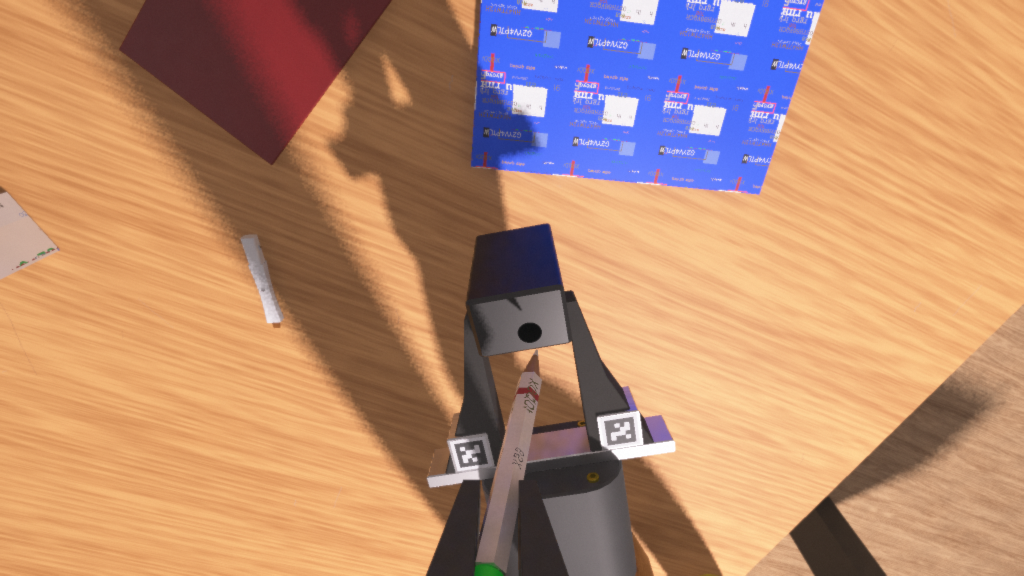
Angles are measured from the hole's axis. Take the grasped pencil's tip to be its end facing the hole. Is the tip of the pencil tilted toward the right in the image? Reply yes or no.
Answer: yes

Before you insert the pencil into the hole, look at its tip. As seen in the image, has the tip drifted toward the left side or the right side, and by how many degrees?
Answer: The right side, 10 degrees

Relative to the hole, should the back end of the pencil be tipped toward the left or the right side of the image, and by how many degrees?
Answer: Toward the right side, 10 degrees

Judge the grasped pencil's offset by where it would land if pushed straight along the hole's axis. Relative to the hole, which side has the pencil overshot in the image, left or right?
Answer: Right

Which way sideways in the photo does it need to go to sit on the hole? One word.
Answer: left
